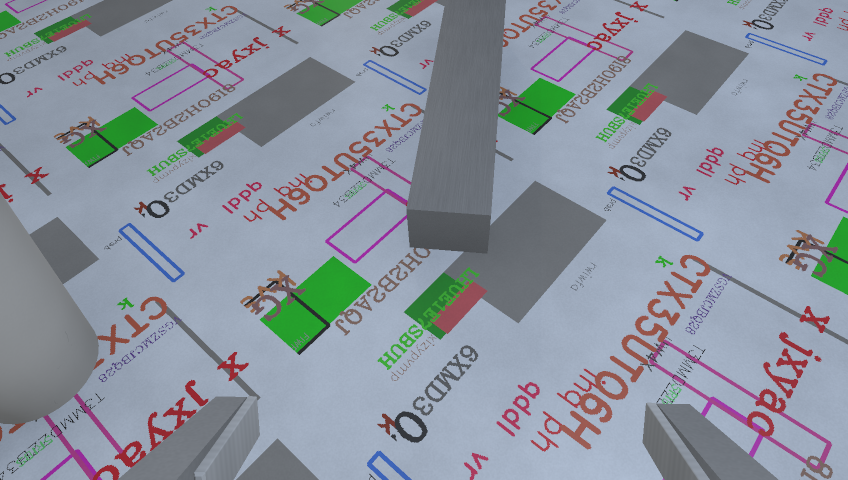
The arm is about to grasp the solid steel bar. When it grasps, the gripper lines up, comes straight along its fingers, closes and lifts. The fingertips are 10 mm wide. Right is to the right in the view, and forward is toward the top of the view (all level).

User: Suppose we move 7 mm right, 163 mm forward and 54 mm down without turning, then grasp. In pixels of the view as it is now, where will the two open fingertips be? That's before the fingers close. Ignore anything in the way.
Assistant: [364, 117] and [543, 116]

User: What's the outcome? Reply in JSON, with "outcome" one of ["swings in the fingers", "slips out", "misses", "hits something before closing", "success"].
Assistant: {"outcome": "misses"}
